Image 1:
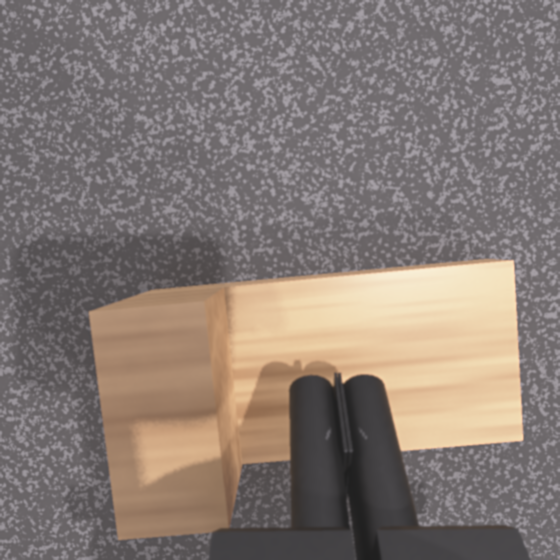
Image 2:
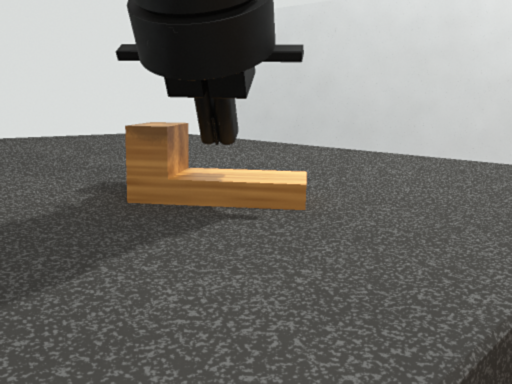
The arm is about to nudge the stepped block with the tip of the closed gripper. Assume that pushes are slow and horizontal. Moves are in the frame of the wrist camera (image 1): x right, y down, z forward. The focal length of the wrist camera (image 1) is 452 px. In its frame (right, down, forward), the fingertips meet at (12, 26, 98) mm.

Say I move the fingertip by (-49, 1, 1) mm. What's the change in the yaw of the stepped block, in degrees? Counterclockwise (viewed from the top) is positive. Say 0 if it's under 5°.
0

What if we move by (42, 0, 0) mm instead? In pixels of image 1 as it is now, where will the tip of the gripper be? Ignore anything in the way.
(530, 401)

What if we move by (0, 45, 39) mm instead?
(319, 517)
